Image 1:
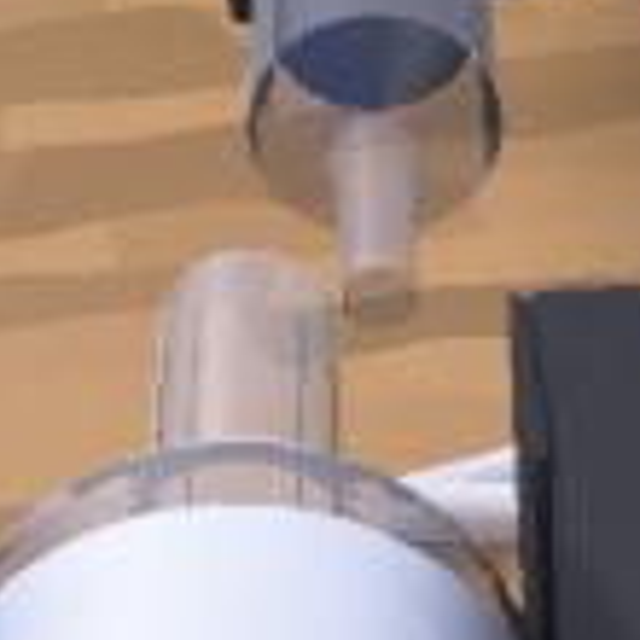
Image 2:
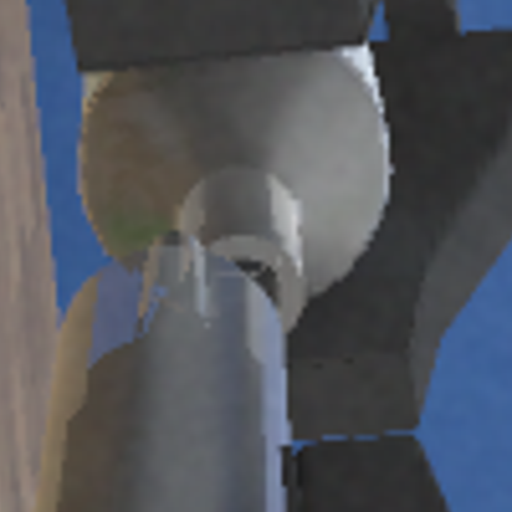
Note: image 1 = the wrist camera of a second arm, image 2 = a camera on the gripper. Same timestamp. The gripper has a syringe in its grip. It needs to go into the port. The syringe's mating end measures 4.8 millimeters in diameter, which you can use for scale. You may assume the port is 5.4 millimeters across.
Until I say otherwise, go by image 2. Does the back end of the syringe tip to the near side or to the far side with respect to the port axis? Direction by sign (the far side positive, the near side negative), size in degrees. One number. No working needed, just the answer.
0
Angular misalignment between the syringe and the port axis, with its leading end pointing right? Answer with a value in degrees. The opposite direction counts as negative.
1
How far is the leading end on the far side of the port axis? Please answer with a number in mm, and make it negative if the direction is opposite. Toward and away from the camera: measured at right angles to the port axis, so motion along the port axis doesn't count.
-5.8
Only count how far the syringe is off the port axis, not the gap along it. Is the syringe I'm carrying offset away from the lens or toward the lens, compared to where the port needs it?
It's offset toward the lens.
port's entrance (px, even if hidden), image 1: (249, 325)
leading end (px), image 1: (379, 298)
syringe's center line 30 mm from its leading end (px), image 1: (372, 23)
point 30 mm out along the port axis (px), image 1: (258, 25)
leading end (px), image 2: (175, 256)
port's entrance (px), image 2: (243, 293)
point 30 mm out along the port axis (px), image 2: (254, 465)
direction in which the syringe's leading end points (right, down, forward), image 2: [-0.04, -0.26, 0.97]
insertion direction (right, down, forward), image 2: [-0.06, -0.26, 0.96]
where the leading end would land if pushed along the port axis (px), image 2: (175, 219)
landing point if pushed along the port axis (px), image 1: (381, 384)
